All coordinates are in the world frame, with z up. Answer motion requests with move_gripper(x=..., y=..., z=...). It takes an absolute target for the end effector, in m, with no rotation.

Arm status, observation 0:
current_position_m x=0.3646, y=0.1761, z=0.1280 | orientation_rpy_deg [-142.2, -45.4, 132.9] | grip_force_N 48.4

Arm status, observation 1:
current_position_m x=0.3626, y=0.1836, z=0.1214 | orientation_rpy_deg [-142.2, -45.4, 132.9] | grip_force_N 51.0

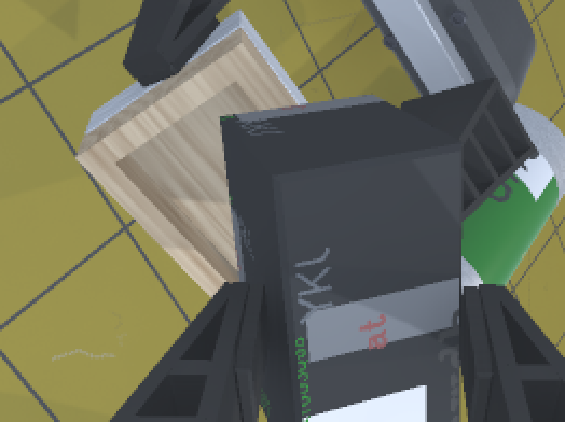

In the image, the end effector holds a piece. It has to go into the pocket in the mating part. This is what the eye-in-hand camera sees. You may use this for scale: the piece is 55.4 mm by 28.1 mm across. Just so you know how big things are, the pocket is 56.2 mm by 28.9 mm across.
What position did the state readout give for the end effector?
x=0.3626, y=0.1836, z=0.1214

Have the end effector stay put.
move_gripper(x=0.3626, y=0.1836, z=0.1214)

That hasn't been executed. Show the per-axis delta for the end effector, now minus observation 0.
x=-0.0020, y=0.0075, z=-0.0066
